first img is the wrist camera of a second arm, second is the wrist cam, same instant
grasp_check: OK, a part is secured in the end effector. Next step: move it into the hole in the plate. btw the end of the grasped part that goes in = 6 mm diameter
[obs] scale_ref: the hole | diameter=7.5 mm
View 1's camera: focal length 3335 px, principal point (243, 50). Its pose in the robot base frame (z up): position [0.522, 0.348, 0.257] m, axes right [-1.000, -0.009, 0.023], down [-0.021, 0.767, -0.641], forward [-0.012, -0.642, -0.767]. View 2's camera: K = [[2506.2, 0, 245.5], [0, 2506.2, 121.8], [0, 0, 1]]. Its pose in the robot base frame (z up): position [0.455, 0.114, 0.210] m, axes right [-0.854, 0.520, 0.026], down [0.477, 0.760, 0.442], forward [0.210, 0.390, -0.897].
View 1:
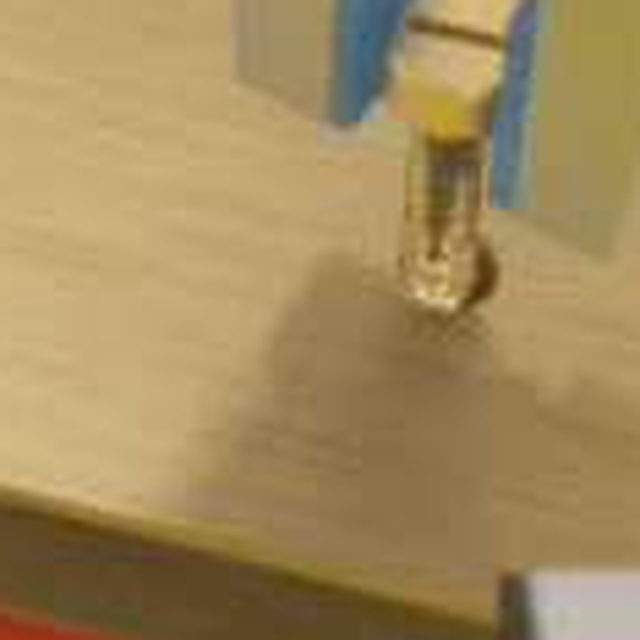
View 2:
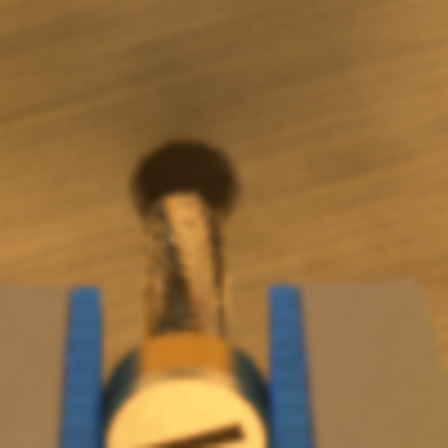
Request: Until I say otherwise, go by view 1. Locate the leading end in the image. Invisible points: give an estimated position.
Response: (433, 280)

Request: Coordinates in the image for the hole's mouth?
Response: (451, 266)

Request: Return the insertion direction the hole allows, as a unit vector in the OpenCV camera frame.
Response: [-0.02, 0.64, 0.77]

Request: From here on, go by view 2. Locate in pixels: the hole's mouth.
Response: (185, 187)

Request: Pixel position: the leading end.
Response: (184, 225)

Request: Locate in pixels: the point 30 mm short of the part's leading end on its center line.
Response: (186, 445)

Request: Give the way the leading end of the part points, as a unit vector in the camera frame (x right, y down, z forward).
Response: [-0.03, -0.44, 0.90]

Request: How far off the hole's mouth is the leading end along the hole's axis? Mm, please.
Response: 1.1 mm

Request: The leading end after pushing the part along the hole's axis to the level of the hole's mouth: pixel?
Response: (184, 218)

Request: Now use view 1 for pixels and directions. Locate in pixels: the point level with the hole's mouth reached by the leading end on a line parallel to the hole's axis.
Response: (432, 289)

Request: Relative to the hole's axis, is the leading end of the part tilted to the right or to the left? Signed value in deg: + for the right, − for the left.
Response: 0.0

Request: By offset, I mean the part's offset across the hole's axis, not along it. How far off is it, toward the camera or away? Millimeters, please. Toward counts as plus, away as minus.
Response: +2.4 mm

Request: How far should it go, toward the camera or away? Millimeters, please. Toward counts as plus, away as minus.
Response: -2.4 mm
